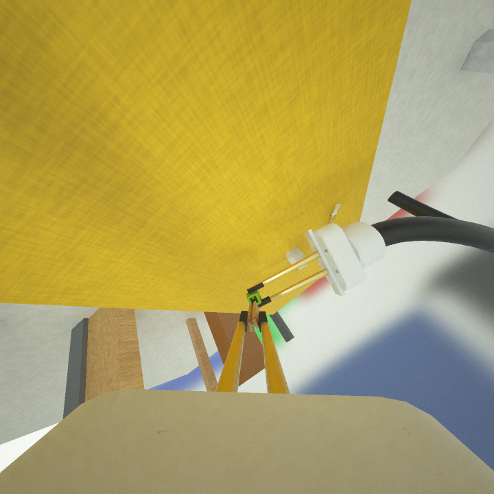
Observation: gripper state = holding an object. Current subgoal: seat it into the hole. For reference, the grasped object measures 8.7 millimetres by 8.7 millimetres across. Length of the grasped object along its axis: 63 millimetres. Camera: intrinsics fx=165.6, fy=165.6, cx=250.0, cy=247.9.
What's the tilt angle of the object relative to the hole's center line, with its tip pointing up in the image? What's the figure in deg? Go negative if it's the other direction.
-0.3
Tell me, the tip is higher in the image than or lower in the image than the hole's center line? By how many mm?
0 mm
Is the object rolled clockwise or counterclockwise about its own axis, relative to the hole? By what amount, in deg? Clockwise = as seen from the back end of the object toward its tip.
Hard to tell from this view: probably between 14.0° clockwise and 24.0° counterclockwise. I'd look again from closer, or from another side.
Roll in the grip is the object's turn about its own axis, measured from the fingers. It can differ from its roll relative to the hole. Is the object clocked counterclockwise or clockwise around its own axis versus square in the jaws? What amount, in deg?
Hard to tell from this view: somewhere between 7.0° counterclockwise and 45.0° counterclockwise. I'd look again from closer, or from another side.
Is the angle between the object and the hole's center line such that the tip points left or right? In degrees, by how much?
right, 0.3°
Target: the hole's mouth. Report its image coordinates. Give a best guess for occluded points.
(253, 300)
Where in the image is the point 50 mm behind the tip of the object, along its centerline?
(253, 319)
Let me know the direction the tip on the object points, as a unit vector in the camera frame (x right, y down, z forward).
[0.03, 0.07, 1.00]
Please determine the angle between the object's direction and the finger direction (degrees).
0.8°
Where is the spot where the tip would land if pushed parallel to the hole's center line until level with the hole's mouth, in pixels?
(254, 300)
